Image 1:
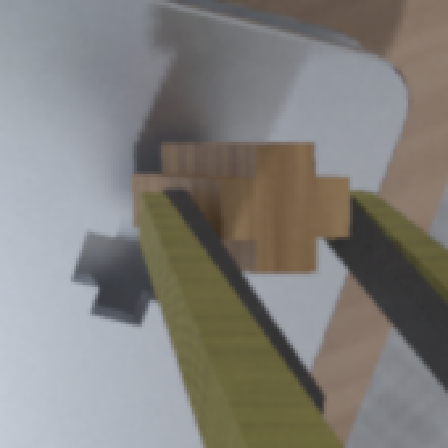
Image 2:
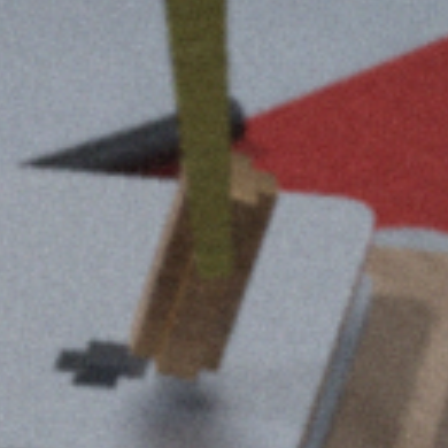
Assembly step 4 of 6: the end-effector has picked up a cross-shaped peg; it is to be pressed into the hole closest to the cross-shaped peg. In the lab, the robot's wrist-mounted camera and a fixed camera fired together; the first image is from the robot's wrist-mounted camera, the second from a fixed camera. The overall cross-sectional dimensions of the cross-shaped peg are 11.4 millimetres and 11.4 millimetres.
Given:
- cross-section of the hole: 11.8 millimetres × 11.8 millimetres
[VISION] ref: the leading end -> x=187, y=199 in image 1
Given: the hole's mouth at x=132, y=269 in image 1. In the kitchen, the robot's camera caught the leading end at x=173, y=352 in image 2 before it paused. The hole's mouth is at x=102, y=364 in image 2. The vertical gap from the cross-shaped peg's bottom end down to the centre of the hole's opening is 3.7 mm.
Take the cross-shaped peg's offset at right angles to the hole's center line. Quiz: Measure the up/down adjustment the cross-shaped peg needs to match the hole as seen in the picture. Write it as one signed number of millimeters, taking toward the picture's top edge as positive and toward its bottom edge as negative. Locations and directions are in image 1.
-8.8 mm
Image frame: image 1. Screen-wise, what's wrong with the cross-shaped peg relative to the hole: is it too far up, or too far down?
It's too far up on the screen.
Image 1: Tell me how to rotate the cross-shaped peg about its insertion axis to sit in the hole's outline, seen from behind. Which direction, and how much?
Clockwise, 15 degrees
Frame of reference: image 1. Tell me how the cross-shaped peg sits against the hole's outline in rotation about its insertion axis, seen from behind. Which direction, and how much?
Counterclockwise, 15 degrees
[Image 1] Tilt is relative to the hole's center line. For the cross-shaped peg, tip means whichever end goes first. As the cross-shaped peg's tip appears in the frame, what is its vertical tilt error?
Tip tilted down
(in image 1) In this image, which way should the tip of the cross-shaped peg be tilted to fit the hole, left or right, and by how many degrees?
Right, 3 degrees
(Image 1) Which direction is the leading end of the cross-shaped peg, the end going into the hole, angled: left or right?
left
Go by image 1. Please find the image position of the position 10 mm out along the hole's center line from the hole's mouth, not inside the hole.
x=155, y=303
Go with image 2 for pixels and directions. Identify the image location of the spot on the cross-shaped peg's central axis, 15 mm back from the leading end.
x=206, y=254
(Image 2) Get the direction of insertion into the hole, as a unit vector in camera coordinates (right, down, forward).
[-0.03, 0.84, 0.54]
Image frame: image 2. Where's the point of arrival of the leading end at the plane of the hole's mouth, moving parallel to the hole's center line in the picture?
x=173, y=378
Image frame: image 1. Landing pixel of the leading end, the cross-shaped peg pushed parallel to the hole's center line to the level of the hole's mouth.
x=178, y=188
